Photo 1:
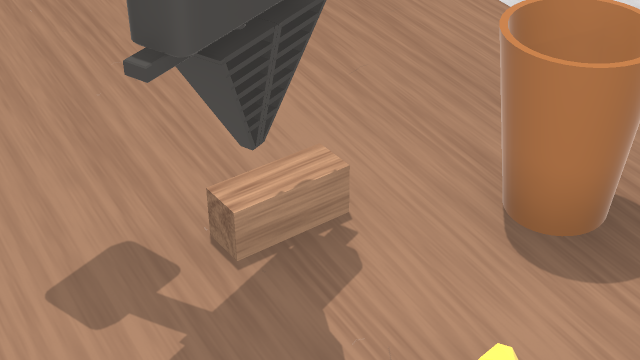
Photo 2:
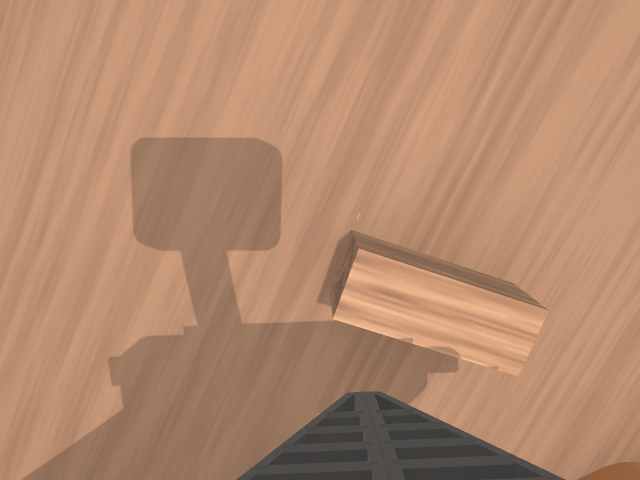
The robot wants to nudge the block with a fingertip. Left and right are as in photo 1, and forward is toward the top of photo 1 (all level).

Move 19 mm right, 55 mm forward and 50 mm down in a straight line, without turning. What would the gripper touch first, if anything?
The block
